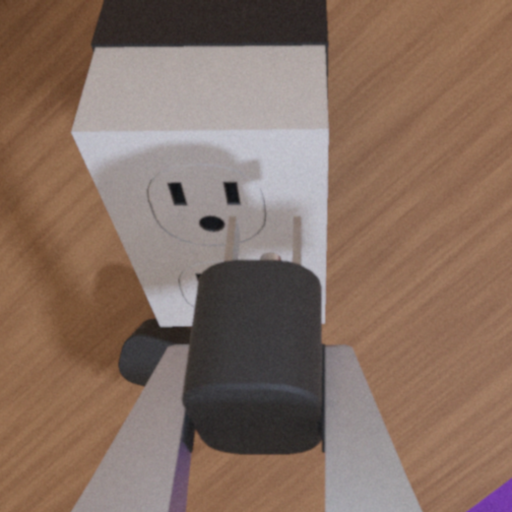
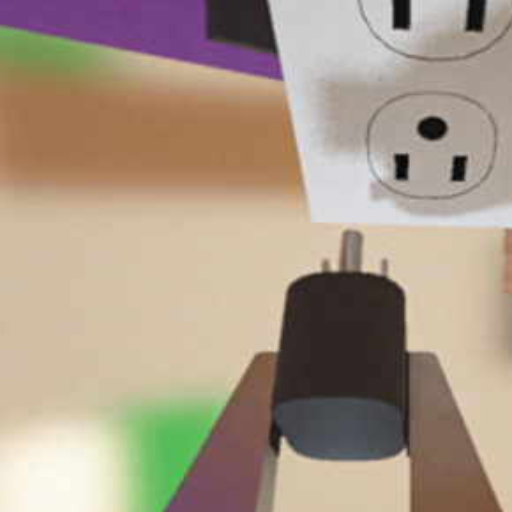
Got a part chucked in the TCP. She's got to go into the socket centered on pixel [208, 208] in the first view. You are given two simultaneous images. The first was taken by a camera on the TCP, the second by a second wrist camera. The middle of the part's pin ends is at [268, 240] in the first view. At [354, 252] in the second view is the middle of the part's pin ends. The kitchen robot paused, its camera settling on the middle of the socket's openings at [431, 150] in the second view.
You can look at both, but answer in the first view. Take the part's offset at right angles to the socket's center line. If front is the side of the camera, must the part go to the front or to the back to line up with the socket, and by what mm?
To the back, 14 mm.
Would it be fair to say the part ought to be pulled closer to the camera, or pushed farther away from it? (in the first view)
pushed
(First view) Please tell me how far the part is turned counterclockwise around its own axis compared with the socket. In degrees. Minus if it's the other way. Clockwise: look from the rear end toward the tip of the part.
1
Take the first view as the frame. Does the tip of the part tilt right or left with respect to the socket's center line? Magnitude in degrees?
2° right
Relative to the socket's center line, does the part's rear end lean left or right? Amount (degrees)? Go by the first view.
2° left
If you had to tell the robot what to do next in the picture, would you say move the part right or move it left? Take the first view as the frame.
I'd say move it left.
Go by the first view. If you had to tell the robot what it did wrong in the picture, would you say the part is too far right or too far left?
I'd say it's too far right.
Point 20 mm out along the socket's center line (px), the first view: [201, 277]
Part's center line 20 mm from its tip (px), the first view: [263, 324]
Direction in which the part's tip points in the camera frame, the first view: [0.00, -0.84, 0.54]
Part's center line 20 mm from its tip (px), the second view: [349, 333]
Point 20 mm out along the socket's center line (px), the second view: [430, 221]
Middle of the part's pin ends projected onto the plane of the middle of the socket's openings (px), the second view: [360, 187]
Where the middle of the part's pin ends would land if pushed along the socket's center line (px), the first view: [270, 173]
